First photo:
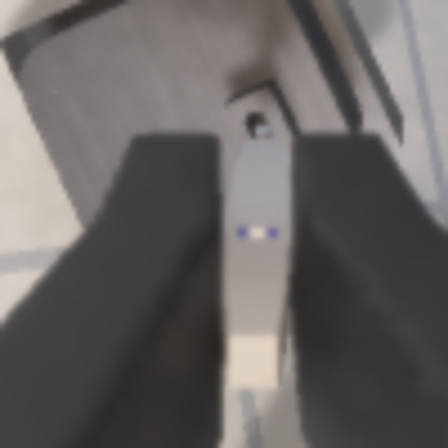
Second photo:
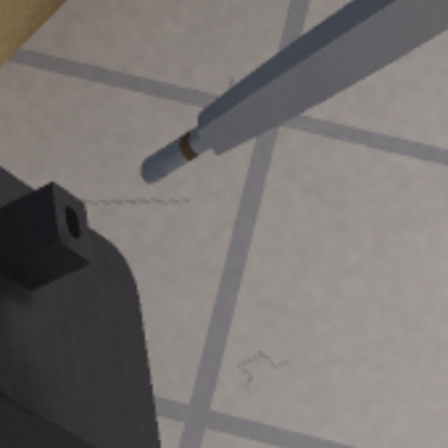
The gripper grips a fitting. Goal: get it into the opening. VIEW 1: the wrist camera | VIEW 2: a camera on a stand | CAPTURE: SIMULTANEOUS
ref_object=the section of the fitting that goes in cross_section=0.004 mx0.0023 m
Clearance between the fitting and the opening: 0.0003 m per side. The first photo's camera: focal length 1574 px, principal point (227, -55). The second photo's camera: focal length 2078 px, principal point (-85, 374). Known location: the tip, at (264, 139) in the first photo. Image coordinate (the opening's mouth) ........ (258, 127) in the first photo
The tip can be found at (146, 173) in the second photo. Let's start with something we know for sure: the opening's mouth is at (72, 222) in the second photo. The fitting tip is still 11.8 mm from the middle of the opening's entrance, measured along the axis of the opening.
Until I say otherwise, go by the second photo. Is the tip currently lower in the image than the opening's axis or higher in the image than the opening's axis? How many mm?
Higher, 1.4 mm

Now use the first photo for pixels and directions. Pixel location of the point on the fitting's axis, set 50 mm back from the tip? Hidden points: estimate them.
(257, 265)

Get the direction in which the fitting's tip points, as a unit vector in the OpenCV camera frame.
[0.03, -0.11, 0.99]

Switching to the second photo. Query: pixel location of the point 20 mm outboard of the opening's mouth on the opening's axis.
(215, 153)

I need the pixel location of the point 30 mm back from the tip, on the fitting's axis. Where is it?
(364, 35)

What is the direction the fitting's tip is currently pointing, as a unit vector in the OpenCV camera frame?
[-0.73, 0.45, 0.52]

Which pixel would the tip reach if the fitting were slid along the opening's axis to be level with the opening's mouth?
(62, 213)

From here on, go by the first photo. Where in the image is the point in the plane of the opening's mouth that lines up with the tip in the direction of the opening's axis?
(273, 123)

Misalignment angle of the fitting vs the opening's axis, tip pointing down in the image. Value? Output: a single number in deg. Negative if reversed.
-3

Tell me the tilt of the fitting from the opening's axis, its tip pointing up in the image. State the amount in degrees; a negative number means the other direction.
3
